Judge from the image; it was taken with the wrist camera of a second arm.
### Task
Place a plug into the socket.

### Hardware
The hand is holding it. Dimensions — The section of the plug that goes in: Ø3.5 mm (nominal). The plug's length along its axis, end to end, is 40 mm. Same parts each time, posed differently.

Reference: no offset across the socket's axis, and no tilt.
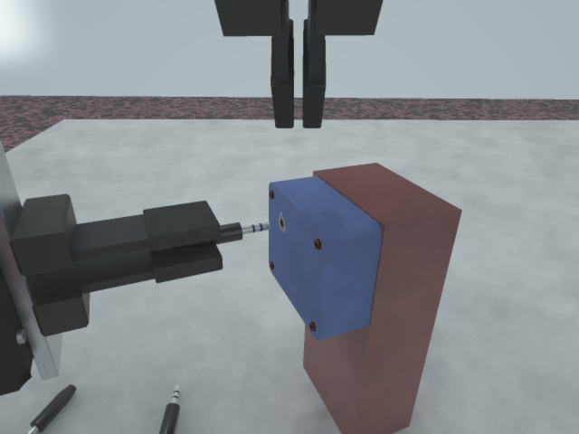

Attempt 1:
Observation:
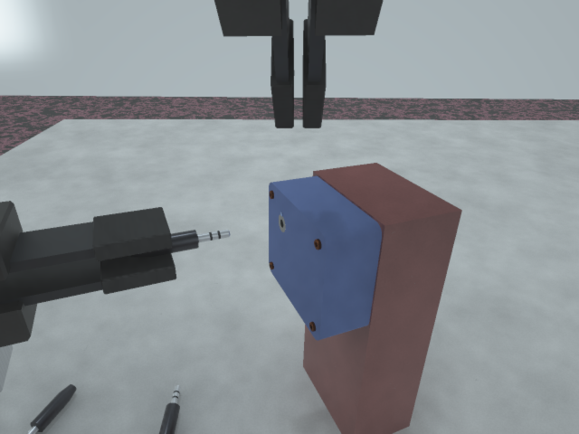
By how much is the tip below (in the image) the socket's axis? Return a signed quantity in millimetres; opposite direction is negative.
0
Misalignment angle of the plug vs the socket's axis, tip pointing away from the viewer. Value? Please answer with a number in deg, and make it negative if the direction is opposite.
0.0
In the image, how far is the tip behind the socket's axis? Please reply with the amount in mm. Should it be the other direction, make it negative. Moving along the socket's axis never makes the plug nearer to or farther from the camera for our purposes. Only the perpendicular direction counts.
0

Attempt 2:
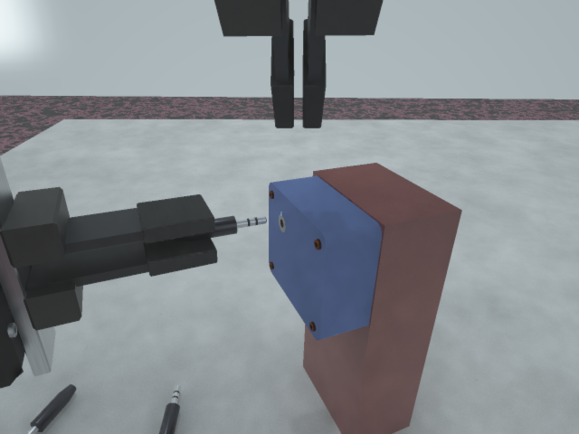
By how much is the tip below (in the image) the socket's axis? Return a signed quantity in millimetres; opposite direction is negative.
-3
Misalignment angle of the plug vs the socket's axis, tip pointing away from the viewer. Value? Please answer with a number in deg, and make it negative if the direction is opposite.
-2.1
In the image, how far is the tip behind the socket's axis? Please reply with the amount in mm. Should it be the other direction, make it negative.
-1

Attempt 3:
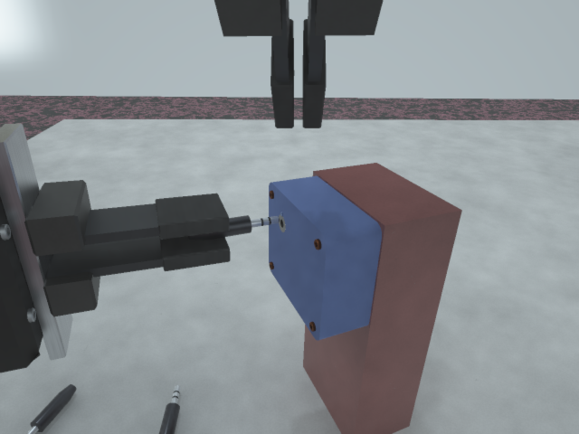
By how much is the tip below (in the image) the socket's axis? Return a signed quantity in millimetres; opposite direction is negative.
-2
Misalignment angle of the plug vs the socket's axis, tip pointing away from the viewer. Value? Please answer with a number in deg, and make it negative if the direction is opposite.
0.7
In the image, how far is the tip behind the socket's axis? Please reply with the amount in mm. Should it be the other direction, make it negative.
1

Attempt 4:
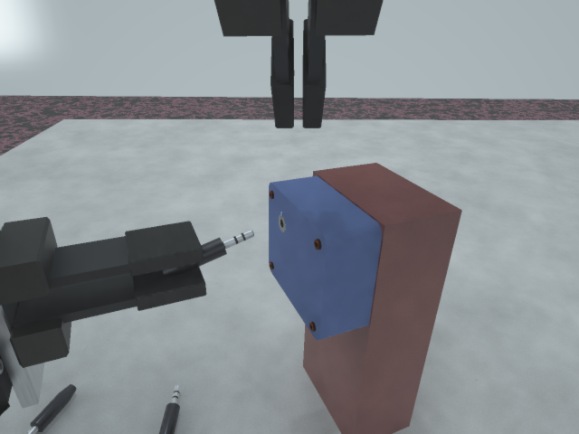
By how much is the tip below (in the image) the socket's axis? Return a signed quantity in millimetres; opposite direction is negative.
2
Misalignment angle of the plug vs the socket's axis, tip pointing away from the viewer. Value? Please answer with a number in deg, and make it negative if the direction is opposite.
-6.2
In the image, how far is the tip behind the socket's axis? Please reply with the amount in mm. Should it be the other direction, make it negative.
-2

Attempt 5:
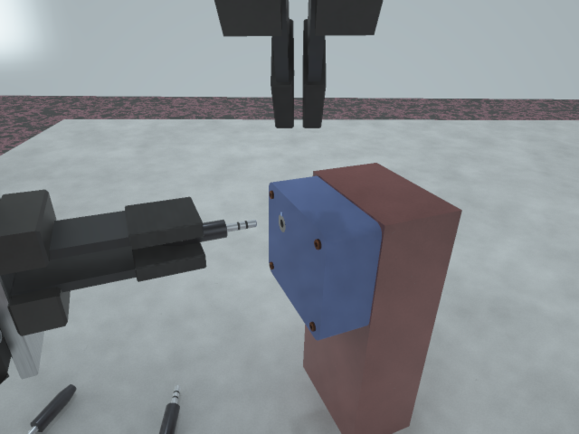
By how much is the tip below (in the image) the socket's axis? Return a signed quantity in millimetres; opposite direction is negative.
-2
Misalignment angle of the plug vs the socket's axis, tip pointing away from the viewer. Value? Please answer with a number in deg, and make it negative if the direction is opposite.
0.0
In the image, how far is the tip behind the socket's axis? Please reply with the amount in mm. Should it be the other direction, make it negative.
-1

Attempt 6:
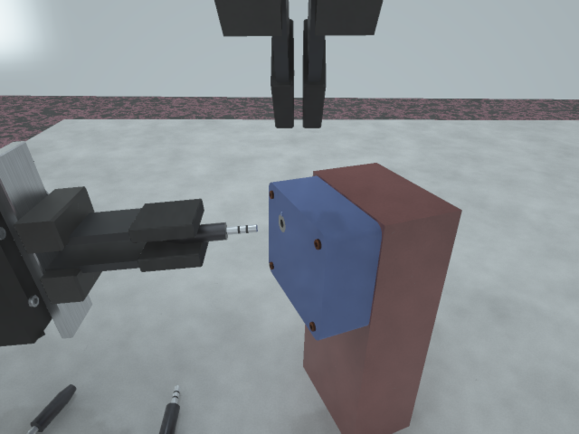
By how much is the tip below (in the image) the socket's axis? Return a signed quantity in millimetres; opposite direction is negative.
0
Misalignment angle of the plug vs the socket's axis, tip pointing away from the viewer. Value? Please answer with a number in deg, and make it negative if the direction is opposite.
-21.3
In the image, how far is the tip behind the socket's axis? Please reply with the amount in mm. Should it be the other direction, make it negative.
0

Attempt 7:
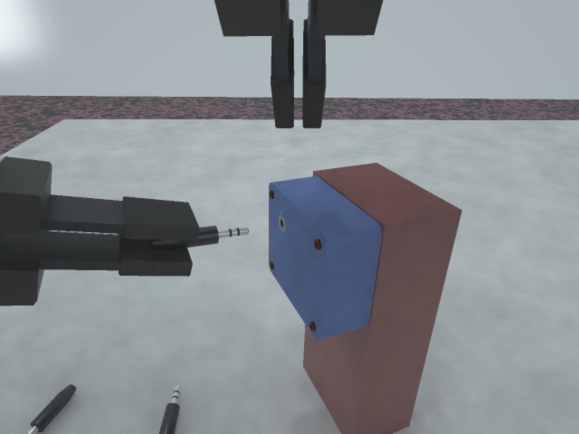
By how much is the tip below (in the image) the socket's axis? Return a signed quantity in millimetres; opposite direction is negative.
0
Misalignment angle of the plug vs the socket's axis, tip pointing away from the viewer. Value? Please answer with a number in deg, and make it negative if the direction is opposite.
1.6
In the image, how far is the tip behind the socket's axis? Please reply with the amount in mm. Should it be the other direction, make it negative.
1
